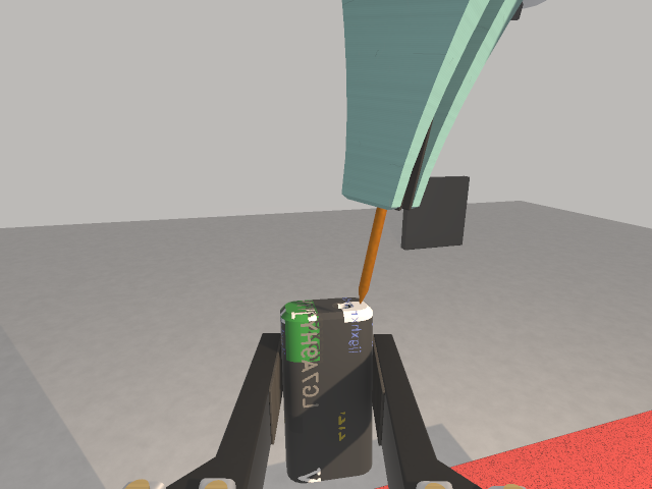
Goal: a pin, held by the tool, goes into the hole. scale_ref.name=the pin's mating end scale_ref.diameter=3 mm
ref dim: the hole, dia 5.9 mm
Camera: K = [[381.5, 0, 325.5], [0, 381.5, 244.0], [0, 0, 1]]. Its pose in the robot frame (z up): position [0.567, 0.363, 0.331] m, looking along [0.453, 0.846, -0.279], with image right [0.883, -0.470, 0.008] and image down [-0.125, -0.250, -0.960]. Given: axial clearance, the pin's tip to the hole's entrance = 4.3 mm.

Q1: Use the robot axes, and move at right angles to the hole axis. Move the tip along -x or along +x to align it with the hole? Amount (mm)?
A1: +x, 1.2 mm
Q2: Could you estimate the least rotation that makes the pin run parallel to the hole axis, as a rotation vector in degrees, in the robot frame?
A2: [-9, -8, 1]
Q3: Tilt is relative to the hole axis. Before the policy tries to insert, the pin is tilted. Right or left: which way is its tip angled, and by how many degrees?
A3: Left, 12 degrees
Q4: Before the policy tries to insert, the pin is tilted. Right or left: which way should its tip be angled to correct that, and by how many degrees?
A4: Right, 12 degrees
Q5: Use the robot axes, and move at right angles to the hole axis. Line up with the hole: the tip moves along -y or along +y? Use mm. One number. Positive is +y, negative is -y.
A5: 12.2
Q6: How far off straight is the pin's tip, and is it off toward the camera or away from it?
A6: 4°, away from the camera
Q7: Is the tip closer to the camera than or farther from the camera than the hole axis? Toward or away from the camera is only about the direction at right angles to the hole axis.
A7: closer
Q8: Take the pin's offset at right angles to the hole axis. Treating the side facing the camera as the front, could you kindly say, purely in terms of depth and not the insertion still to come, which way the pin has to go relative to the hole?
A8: Toward the back
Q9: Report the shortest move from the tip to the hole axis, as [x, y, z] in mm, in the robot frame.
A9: [1.2, 12.2, -1.4]
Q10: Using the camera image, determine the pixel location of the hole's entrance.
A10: (342, 305)
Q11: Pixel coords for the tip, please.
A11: (360, 303)
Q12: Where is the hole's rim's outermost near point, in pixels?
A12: (342, 308)
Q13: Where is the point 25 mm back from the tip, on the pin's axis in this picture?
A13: (378, 221)
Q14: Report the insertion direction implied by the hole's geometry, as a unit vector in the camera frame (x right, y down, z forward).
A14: [0.02, 0.99, 0.17]
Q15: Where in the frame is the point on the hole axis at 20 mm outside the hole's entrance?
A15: (341, 244)
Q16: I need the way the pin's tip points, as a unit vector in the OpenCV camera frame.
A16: [-0.19, 0.95, 0.24]
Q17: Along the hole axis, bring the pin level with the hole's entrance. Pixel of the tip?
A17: (360, 317)
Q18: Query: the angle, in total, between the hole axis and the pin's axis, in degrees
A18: 13°
